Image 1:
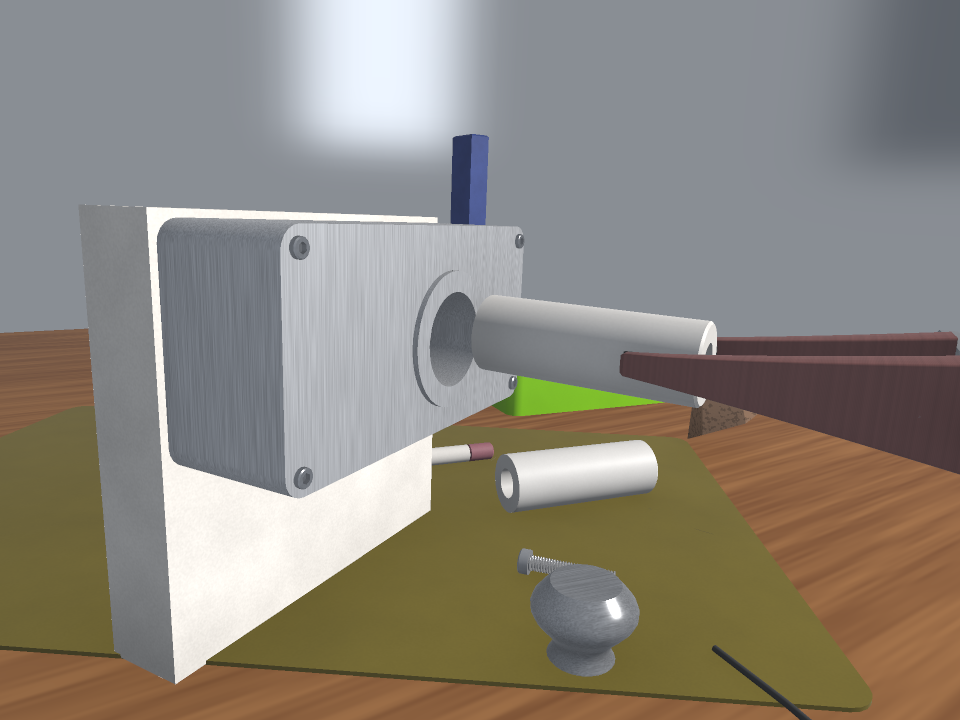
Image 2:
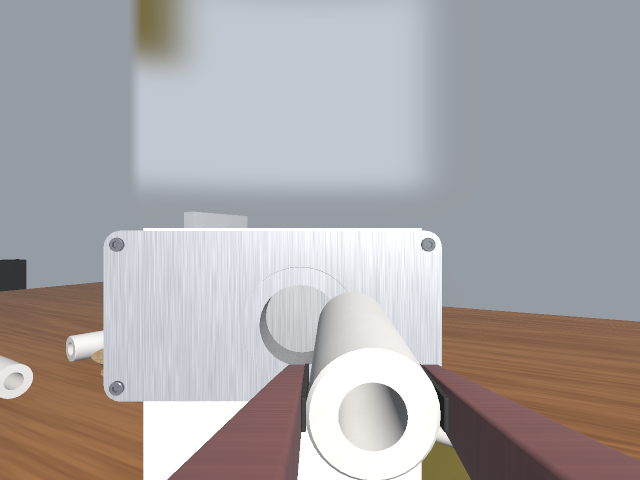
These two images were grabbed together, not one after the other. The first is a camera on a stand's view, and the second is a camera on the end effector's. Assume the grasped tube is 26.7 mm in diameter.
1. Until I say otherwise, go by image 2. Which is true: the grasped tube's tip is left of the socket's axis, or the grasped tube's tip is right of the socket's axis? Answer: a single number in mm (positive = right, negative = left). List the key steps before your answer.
Leading end at x=352, y=326, socket at x=299, y=325
Gap along the axis ≈ 2.8 mm
Pushed straight in, it lands at x=352, y=325
Its miss has a component of 52.4 px right
Scale that way ≈ 2.58 px/mm
Offset = 52.4 / 2.58 = 20.3 mm
=> 20.3
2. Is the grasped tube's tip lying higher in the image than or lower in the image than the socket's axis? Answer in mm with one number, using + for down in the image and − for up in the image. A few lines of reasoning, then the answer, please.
Leading end at x=352, y=326, socket at x=299, y=325
Gap along the axis ≈ 2.8 mm
Pushed straight in, it lands at x=352, y=325
Its miss has a component of 0.1 px up in the image
Scale that way ≈ 2.58 px/mm
Offset = 0.1 / 2.58 = 0.0 mm
=> 0.0
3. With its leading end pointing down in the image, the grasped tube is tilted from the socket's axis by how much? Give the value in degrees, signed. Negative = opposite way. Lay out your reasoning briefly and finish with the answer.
Leading end at x=352, y=326
50 mm back along its center line: x=363, y=372
If it were straight, that would be at x=368, y=368
The difference has a component of 3.9 px down in the image
At about 3.89 px/mm, that's 3.9 / 3.89 = 1.0 mm
Its back end leans asin(1.0 / 50) = 1° that way, so its leading end points up in the image
=> -1
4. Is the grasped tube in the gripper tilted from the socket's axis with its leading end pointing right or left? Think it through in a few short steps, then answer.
Leading end at x=352, y=326
50 mm back along its center line: x=363, y=372
If it were straight, that would be at x=368, y=368
The difference has a component of 5.6 px left
At about 3.89 px/mm, that's 5.6 / 3.89 = 1.4 mm
Its back end leans asin(1.4 / 50) = 2° that way, so its leading end points right
=> Right
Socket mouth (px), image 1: x=454, y=339
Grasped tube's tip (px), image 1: x=490, y=332
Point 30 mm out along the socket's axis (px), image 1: x=538, y=350
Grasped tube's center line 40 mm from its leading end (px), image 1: x=597, y=348
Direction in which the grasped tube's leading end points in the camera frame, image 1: [-0.87, -0.15, 0.47]
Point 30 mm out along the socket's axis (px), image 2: x=295, y=345
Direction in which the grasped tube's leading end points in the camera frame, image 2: [0.03, -0.02, 1.00]
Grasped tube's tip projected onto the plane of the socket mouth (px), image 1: x=483, y=331
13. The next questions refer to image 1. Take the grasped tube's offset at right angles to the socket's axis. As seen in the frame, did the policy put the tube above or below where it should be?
Above
